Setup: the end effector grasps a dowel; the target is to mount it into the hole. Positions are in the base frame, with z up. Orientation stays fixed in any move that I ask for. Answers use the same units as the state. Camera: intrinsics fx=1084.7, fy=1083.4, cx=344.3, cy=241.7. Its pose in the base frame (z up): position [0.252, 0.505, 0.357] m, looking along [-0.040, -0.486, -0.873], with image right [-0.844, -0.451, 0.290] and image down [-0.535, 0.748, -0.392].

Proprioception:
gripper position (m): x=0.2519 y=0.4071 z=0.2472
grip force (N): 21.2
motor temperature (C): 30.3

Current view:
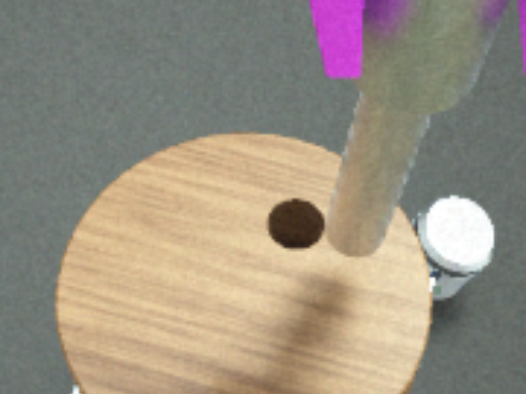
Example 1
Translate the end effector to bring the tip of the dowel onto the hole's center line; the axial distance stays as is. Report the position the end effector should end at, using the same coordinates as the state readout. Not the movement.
x=0.2653 y=0.4034 z=0.2444

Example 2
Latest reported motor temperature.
30.3 C

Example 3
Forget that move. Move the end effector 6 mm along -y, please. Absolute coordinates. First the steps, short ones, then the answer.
Now at x=0.2519 y=0.4071 z=0.2472
Move by x=0.0000 y=-0.0060 z=0.0000
x: 0.2519 + 0.0000 = 0.2519
y: 0.4071 - 0.0060 = 0.4011
z: 0.2472 + 0.0000 = 0.2472
So: x=0.2519 y=0.4011 z=0.2472
